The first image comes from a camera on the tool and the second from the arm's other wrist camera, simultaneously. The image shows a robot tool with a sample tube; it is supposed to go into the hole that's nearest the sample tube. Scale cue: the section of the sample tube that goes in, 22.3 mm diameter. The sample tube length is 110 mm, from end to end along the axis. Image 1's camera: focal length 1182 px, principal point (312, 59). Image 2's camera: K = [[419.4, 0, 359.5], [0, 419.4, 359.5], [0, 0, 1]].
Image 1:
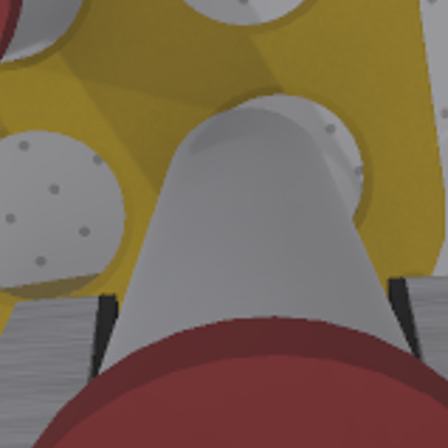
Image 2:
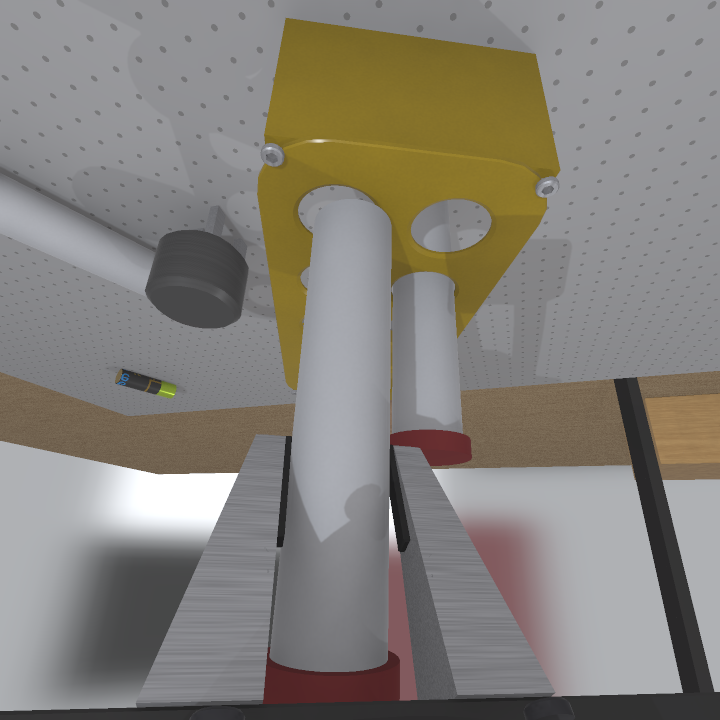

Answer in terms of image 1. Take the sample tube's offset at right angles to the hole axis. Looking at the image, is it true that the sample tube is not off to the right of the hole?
Yes
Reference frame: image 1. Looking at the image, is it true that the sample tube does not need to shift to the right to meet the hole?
No
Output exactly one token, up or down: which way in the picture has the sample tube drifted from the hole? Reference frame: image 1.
down
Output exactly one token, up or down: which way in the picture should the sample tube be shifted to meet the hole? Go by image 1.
up
